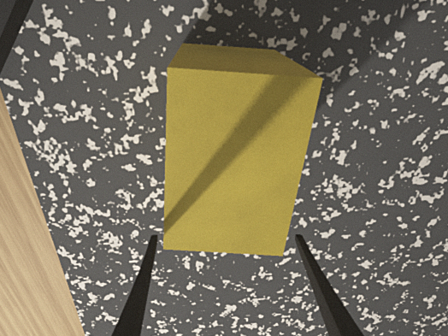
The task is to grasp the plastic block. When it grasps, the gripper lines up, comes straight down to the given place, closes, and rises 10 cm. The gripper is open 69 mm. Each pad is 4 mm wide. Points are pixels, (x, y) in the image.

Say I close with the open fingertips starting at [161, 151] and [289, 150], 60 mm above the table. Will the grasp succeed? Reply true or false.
true
